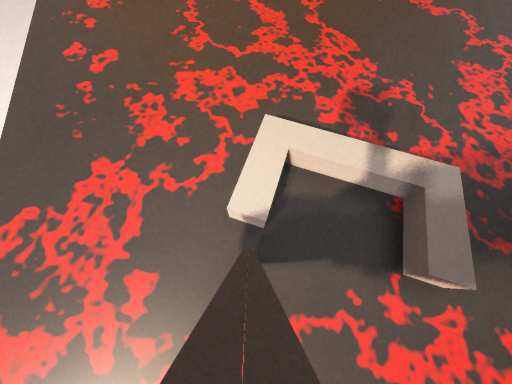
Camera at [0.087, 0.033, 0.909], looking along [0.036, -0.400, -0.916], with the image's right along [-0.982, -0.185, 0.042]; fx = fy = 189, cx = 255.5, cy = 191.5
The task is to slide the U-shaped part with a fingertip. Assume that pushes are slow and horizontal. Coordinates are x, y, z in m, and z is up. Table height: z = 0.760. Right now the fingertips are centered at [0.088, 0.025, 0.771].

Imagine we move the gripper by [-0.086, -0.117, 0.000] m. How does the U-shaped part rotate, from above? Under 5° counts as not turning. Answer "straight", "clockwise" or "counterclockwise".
clockwise

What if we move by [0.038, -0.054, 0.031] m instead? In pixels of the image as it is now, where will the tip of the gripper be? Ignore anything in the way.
[207, 160]

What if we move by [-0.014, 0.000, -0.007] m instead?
[266, 265]
